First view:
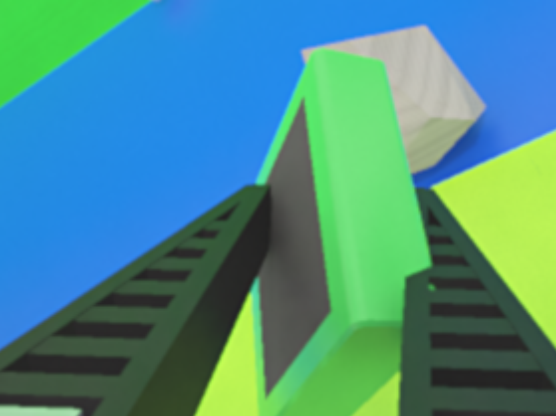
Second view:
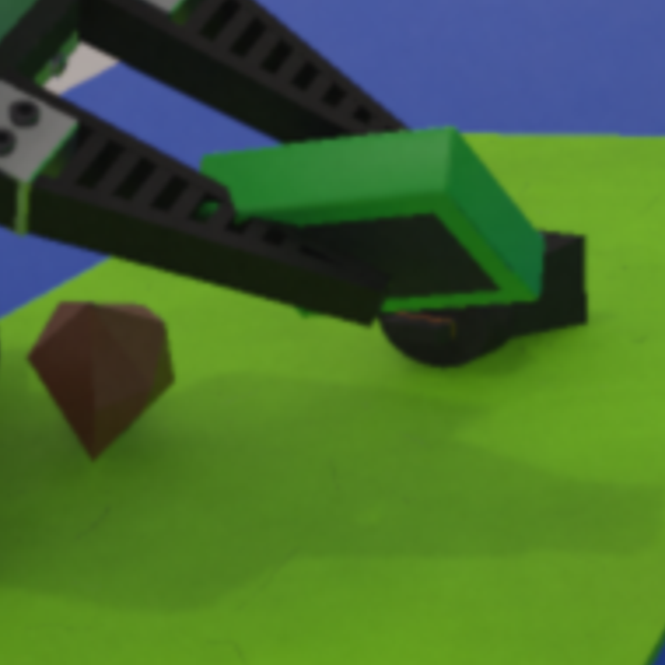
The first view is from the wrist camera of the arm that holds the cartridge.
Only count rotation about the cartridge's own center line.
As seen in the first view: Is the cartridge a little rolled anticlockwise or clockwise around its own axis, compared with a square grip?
clockwise
